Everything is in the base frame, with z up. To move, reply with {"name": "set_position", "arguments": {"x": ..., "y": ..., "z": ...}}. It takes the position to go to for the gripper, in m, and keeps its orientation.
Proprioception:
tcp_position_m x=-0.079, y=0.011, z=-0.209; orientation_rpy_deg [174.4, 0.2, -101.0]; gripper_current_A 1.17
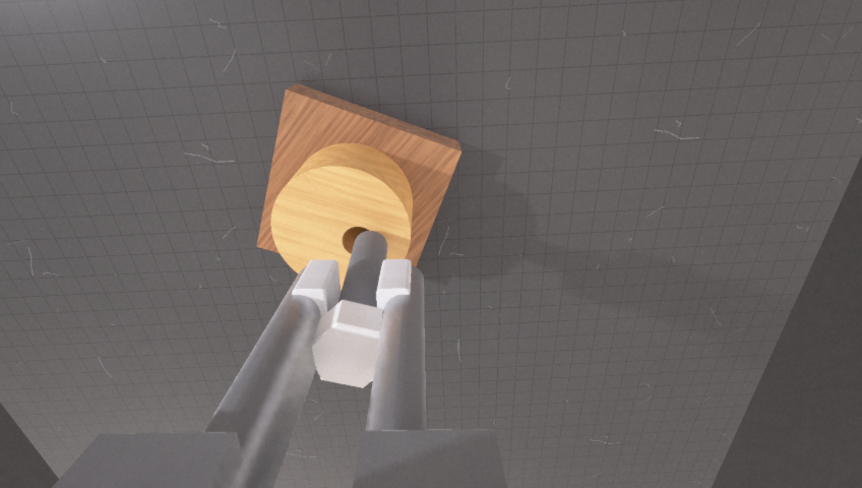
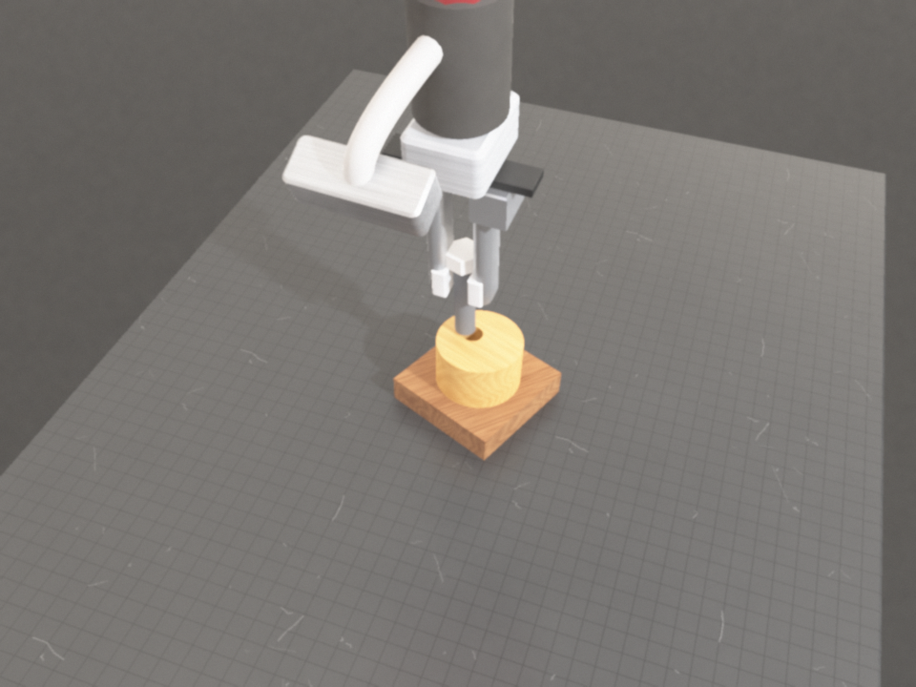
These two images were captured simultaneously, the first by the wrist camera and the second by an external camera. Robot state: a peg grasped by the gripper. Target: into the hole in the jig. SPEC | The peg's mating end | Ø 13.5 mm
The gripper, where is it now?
x=-0.079, y=0.011, z=-0.209
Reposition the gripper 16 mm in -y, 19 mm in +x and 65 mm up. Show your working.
Now at x=-0.079, y=0.011, z=-0.209
Move by x=0.019, y=-0.016, z=0.065
x: -0.079 + 0.019 = -0.060
y: 0.011 - 0.016 = -0.005
z: -0.209 + 0.065 = -0.144
Answer: {"name": "set_position", "arguments": {"x": -0.060, "y": -0.005, "z": -0.144}}
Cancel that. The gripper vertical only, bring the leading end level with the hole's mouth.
{"name": "set_position", "arguments": {"x": -0.079, "y": 0.011, "z": -0.212}}
